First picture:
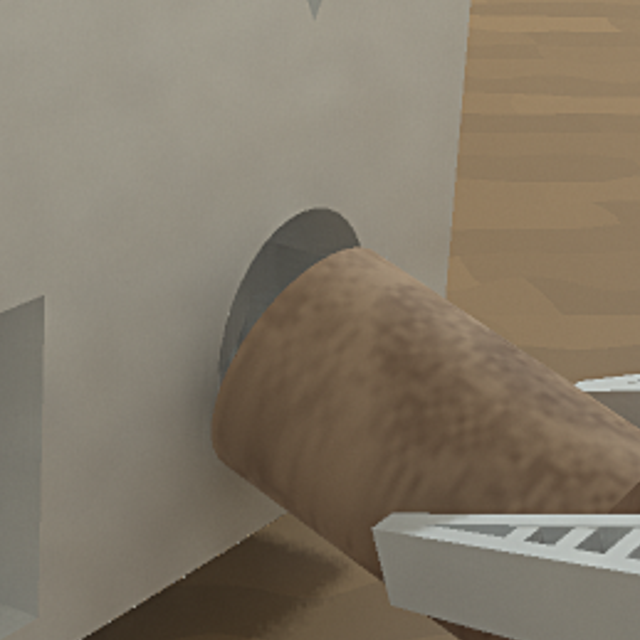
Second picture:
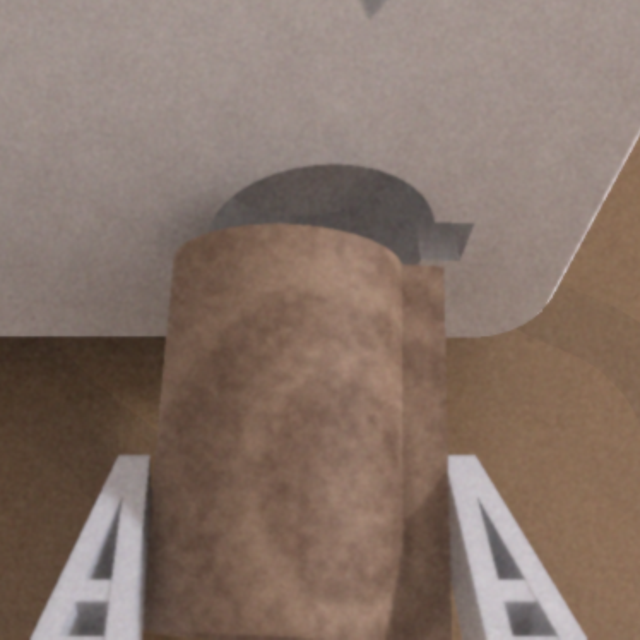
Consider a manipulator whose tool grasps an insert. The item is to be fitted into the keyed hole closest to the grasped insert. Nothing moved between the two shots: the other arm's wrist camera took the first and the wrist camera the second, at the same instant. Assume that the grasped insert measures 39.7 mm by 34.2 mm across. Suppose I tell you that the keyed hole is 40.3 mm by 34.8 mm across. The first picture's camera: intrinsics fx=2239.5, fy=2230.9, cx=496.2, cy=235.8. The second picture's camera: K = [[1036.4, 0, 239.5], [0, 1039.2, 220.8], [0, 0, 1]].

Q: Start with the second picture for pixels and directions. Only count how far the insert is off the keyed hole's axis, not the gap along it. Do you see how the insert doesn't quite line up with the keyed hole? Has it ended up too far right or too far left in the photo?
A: It's ended up too far left.
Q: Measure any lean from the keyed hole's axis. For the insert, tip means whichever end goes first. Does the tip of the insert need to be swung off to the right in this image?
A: No.
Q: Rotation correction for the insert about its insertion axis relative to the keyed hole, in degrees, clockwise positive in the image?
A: +4.4
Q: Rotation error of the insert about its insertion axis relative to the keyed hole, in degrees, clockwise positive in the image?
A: -4.4
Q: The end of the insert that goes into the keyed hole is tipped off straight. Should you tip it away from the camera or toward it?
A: away
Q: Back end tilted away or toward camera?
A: away
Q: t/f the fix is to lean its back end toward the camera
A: true
